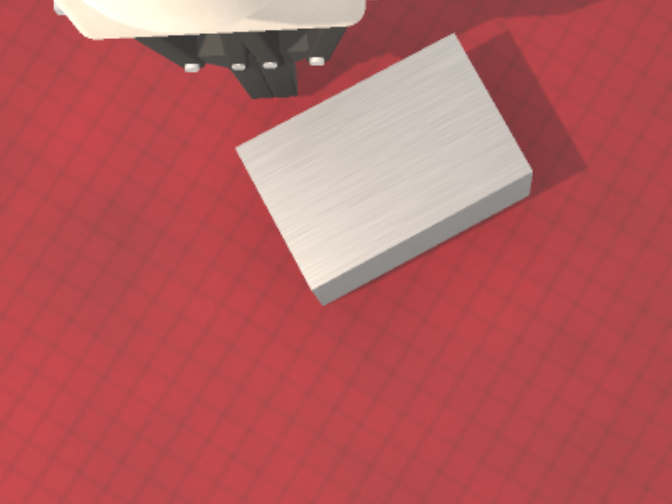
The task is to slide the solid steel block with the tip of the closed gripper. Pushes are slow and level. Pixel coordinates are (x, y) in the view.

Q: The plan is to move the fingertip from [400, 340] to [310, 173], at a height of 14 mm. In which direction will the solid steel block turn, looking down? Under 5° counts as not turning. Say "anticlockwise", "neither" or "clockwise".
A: clockwise
